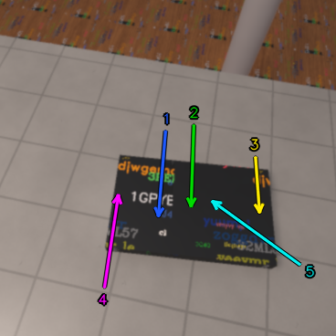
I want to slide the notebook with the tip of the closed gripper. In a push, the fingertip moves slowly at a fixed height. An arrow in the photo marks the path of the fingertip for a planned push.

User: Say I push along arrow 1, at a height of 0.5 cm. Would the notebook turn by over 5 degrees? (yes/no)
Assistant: yes
